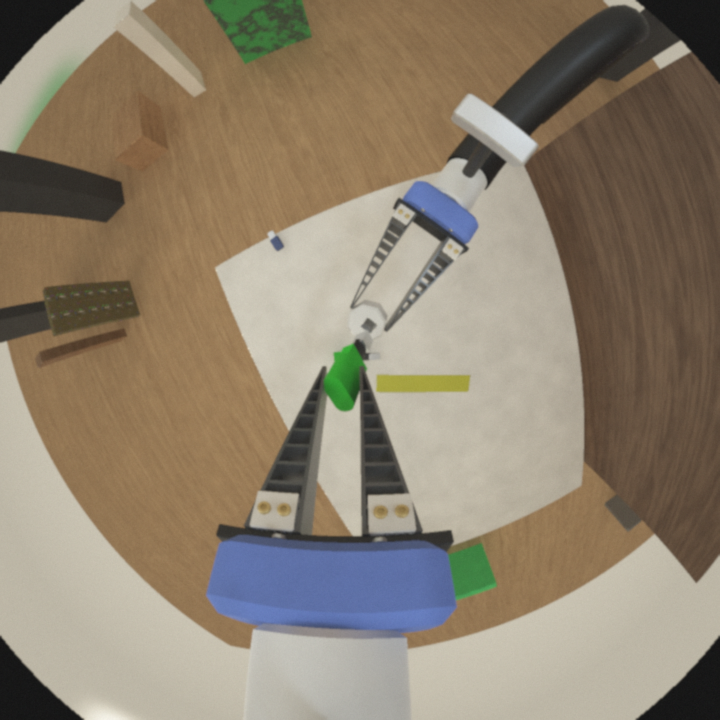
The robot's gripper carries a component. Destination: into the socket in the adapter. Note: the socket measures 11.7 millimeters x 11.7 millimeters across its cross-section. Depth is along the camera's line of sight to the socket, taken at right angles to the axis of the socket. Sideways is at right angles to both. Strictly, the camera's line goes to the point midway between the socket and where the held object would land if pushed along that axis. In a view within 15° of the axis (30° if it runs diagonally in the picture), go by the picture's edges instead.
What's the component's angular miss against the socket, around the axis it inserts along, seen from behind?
27 degrees clockwise
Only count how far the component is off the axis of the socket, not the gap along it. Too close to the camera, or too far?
Too far.
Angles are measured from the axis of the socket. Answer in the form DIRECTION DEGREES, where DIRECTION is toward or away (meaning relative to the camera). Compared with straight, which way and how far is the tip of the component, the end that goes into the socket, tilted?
toward 3
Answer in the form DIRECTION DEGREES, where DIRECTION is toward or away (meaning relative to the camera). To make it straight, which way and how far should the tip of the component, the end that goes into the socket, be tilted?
away 3
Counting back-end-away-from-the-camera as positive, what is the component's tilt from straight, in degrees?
3 degrees
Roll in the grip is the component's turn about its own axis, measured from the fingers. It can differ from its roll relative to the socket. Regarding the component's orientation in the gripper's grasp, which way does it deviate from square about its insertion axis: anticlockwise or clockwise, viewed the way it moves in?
Anticlockwise
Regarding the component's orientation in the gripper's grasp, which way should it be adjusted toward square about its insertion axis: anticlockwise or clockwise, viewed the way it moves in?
Clockwise
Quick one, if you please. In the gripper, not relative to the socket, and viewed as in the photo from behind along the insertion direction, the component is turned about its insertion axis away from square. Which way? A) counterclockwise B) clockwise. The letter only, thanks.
A
